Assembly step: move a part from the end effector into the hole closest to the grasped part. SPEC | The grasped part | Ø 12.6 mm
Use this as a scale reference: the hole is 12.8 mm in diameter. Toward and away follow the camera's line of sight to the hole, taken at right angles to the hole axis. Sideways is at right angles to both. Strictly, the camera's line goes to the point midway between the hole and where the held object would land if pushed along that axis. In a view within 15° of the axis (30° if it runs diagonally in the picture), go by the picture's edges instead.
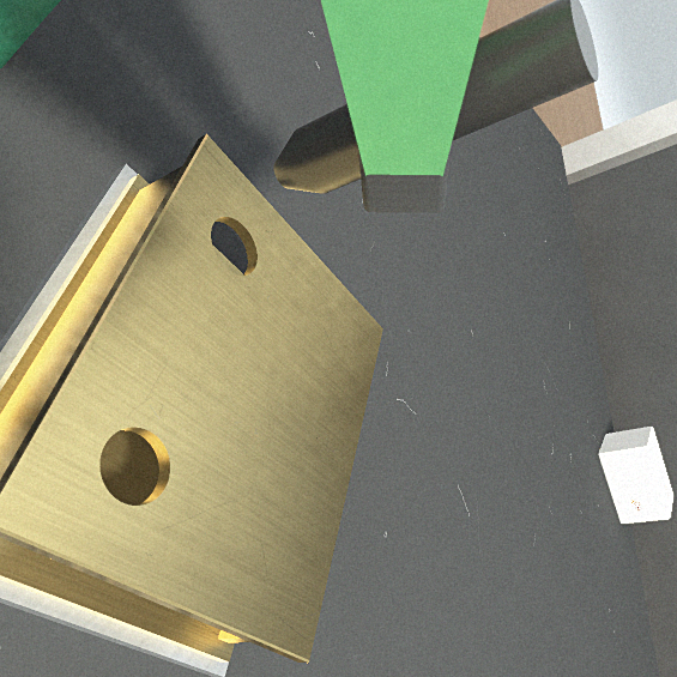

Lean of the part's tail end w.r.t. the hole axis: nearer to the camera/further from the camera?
nearer
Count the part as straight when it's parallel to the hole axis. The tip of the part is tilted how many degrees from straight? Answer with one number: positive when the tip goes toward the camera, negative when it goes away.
-2°
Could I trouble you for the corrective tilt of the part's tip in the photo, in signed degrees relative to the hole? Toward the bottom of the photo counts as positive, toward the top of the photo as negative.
+2°
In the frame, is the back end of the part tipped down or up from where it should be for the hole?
down
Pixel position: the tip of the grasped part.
[284, 174]
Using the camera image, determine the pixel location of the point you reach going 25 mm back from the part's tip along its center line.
[389, 126]
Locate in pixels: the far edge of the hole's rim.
[252, 237]
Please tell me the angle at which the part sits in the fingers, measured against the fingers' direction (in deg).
57
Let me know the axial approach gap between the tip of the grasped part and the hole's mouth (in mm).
17.8
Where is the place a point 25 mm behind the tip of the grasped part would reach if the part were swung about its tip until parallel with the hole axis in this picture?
[389, 121]
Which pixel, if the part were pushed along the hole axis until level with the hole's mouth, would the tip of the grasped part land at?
[221, 205]
